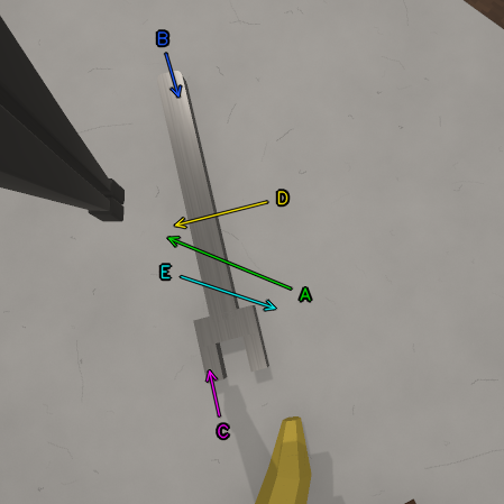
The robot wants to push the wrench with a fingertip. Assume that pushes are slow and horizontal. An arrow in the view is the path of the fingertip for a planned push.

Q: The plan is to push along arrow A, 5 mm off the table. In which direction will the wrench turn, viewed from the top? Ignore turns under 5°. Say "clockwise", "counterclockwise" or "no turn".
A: clockwise
